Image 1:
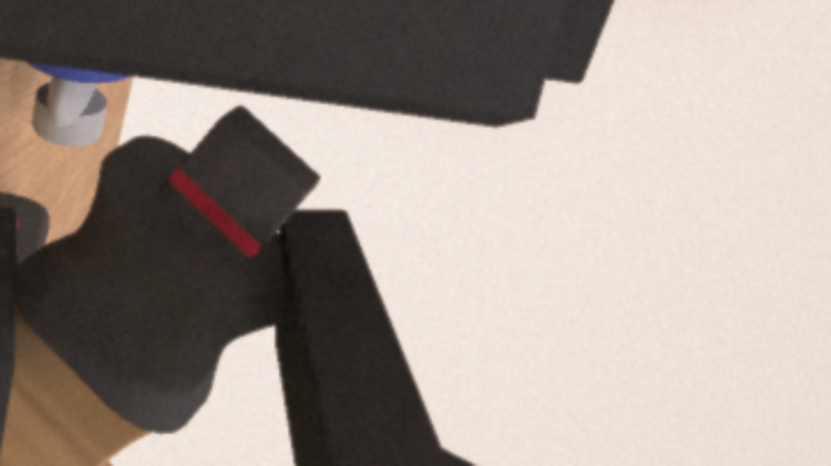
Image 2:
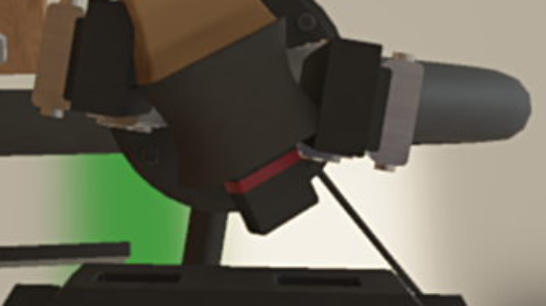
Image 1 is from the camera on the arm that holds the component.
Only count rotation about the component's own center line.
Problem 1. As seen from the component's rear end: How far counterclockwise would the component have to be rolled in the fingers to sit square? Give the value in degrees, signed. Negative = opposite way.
-29
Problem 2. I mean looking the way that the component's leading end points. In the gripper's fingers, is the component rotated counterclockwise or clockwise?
Counterclockwise
